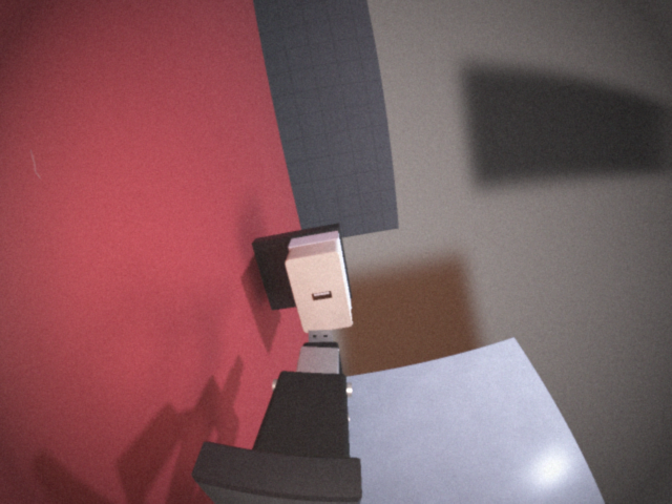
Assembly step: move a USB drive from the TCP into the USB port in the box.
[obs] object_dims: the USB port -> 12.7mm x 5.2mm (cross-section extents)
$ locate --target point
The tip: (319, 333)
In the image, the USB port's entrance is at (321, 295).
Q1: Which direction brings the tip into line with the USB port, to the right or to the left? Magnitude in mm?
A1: 0 mm

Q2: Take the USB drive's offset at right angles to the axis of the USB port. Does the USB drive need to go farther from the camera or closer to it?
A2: Closer to the camera, by 1 mm.

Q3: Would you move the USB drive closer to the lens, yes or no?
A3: Yes

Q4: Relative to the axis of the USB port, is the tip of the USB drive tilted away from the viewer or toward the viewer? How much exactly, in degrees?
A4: 1.2° away

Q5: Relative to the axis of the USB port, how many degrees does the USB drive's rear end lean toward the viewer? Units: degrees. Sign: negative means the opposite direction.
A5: +1.2

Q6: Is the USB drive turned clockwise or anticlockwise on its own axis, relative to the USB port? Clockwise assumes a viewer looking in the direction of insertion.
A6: Clockwise

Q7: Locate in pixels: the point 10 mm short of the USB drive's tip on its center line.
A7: (320, 344)

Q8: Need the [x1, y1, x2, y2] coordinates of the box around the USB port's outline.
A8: [311, 290, 332, 300]

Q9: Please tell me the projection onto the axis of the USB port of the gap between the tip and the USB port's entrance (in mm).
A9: 38

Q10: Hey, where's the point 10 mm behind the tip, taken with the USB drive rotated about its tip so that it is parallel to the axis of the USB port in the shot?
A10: (319, 345)

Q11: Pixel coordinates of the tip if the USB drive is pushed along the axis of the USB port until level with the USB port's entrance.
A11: (321, 297)
